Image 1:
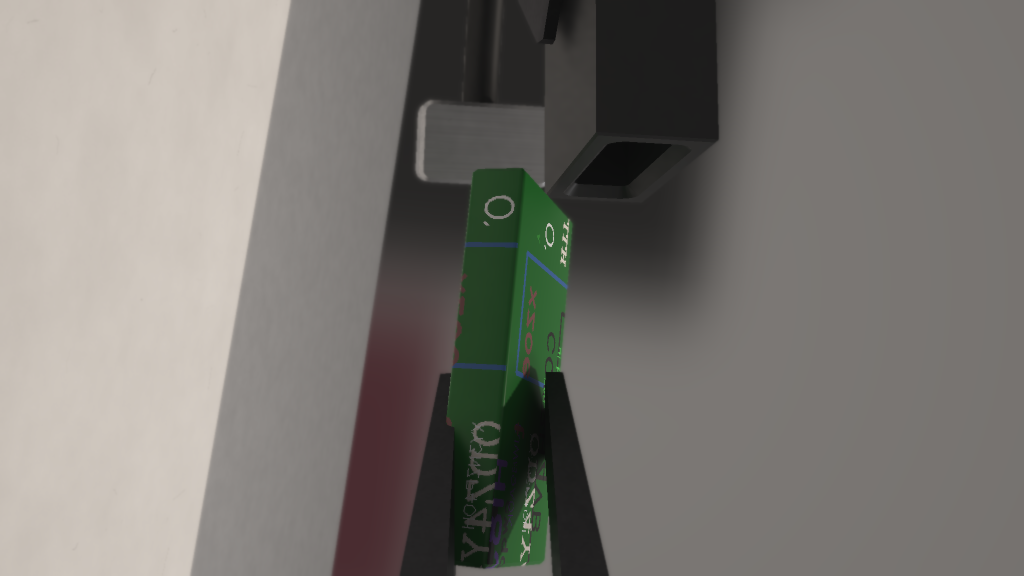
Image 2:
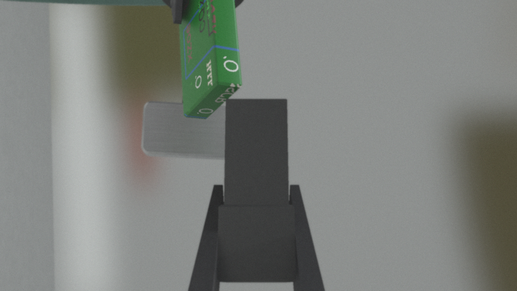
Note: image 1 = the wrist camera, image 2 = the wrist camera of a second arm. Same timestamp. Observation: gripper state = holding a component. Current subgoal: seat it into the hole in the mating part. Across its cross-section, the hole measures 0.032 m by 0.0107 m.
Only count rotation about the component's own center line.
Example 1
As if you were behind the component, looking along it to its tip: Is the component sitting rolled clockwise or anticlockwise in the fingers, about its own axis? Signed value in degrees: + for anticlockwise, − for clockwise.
+19.1

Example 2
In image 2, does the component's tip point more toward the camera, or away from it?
Toward

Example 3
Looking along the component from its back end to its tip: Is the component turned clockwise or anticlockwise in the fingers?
Anticlockwise
